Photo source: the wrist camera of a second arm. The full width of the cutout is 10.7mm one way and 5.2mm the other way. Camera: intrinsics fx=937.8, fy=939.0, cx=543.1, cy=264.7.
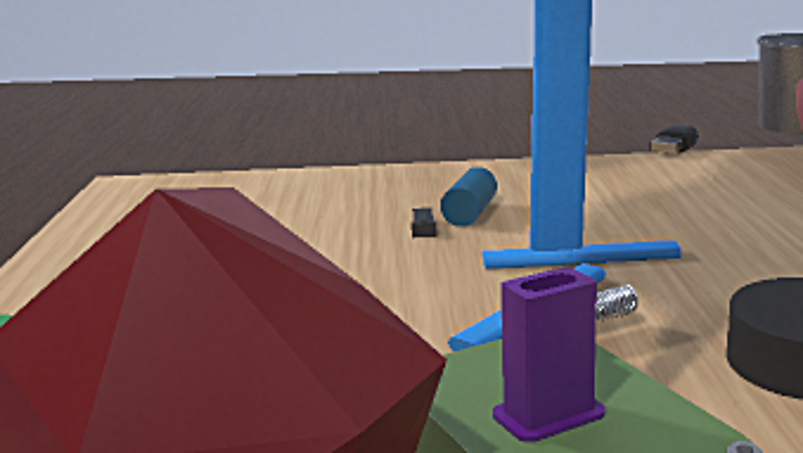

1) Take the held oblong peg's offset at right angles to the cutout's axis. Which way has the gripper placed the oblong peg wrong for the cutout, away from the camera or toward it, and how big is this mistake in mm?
Away from the camera, 5 mm.
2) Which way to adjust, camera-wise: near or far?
Near.
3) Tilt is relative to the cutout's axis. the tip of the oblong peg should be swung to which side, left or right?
right
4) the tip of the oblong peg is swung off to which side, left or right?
left
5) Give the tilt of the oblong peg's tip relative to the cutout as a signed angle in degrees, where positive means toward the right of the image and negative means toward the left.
-2°
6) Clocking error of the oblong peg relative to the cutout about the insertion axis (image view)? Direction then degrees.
CW 16 deg
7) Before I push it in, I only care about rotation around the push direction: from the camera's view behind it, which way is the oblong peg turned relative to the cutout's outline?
Clockwise
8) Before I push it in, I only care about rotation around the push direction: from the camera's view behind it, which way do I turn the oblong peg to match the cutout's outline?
Counterclockwise
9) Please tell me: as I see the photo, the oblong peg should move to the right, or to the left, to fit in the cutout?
To the left
